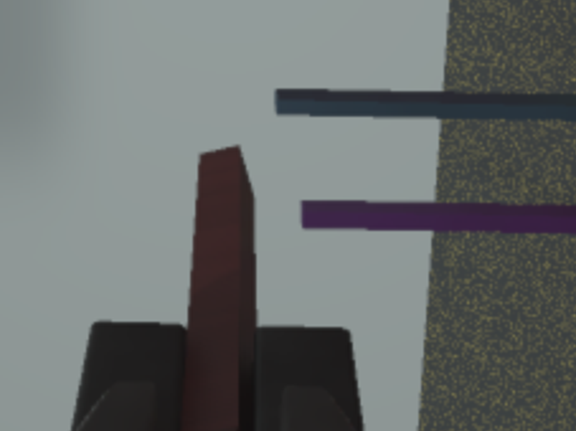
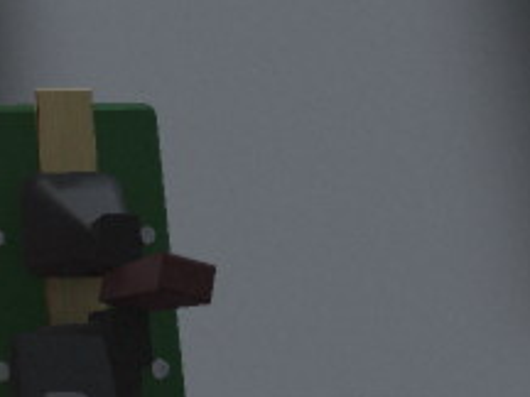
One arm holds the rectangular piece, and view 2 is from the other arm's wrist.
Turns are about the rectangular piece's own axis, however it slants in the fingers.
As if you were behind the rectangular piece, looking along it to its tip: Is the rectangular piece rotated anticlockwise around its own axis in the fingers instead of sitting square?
yes
